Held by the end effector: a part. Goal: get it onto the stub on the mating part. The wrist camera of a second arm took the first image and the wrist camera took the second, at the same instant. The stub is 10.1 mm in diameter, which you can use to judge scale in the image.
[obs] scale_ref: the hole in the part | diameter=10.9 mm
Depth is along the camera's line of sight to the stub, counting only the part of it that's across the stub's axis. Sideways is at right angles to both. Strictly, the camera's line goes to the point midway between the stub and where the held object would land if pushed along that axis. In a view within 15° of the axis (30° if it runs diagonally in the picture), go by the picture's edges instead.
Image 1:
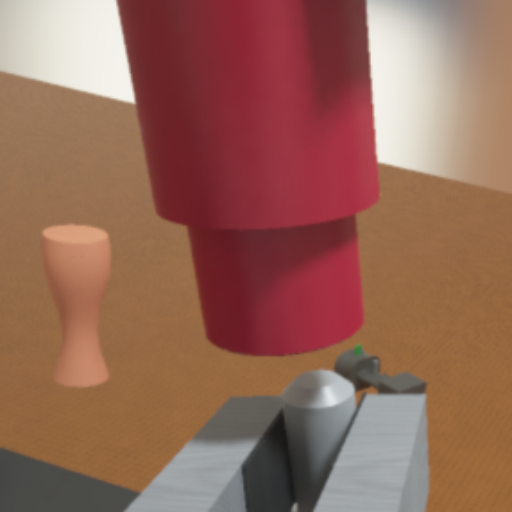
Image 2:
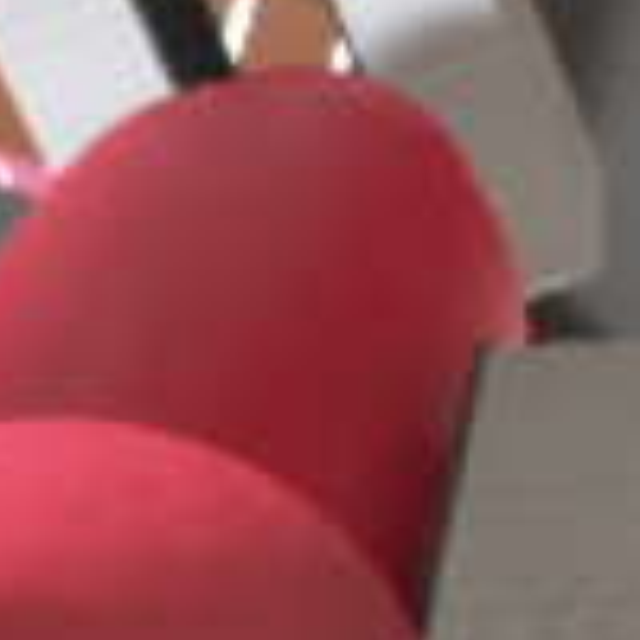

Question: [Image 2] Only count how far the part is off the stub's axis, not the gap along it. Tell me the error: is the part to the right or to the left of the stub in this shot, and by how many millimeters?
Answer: To the left, 2.2 millimeters
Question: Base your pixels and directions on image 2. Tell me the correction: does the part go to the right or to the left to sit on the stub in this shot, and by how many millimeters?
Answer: To the right, 2.2 millimeters
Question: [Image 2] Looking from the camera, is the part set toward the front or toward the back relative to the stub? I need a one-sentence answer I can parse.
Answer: It is set toward the front.
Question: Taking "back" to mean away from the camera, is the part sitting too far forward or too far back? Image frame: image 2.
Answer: too far forward
